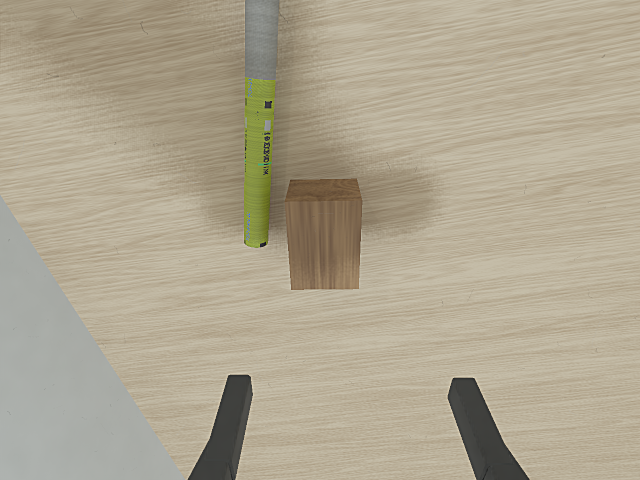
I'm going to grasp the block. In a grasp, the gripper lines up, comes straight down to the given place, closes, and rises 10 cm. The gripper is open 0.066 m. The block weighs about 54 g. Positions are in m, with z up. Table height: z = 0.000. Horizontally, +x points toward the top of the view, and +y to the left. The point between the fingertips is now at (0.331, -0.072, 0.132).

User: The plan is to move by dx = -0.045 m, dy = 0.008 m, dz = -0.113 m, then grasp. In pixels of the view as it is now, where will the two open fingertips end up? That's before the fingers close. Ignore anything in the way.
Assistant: (276, 288) and (373, 289)

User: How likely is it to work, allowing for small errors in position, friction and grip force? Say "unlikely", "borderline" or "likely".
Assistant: unlikely
